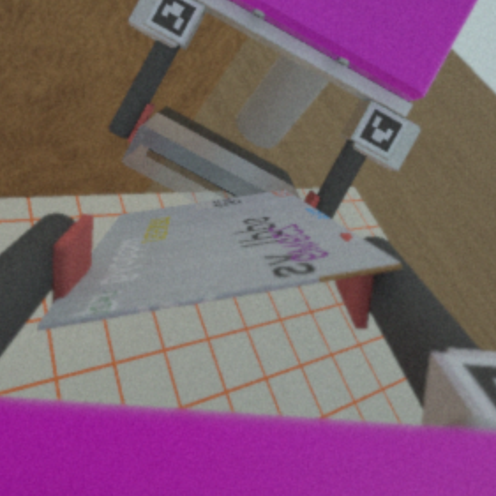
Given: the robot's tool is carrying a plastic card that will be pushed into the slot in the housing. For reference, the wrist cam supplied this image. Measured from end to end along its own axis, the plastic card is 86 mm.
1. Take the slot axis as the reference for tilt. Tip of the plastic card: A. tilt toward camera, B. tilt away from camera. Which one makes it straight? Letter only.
A

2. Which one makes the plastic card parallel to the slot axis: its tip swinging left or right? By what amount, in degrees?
Right, 4°

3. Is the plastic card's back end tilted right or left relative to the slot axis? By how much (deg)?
Right, 4°

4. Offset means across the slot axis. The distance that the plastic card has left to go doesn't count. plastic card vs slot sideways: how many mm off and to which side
3.4 mm, left

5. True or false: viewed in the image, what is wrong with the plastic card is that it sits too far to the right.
False

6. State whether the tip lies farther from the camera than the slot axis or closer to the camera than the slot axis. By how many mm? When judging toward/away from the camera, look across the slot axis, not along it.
Farther, 1.0 mm

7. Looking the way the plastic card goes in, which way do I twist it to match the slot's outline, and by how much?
Clockwise, 36°

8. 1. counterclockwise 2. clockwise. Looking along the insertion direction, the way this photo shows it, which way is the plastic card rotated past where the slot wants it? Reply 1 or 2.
1

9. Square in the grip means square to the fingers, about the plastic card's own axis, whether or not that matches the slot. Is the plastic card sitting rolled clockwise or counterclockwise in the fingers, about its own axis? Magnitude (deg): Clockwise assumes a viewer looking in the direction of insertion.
Counterclockwise, 12°
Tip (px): (204, 203)
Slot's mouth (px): (216, 189)
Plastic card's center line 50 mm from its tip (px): (212, 238)
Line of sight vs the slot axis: 16°
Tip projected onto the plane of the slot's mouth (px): (206, 190)
